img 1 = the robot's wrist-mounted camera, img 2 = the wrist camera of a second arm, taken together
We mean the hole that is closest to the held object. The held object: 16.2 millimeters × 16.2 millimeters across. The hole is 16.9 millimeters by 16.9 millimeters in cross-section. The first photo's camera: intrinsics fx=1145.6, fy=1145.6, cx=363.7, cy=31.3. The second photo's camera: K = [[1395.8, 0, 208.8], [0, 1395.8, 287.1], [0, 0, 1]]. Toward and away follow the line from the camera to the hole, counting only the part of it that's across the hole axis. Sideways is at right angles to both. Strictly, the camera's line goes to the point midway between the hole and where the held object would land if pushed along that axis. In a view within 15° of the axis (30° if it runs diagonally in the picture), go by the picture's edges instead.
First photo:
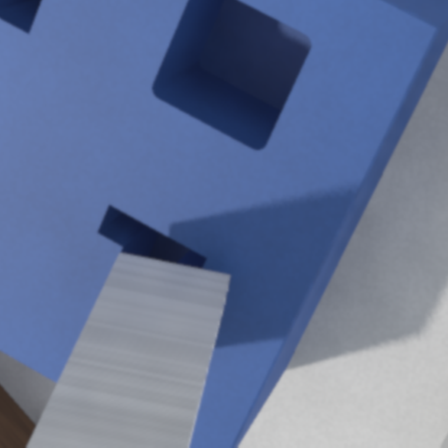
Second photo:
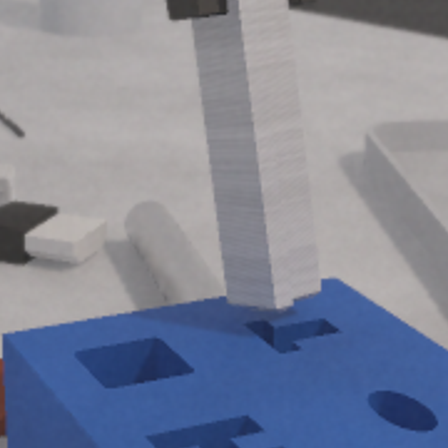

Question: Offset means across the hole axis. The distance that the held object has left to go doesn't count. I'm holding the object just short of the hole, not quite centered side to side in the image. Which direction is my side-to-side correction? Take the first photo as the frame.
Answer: Leftward.

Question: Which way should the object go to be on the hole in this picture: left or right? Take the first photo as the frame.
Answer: left

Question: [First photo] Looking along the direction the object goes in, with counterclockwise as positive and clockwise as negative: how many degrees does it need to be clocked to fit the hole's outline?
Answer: -12°

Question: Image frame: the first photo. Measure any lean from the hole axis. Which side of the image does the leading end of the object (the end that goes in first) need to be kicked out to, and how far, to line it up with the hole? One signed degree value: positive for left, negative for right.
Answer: -12°
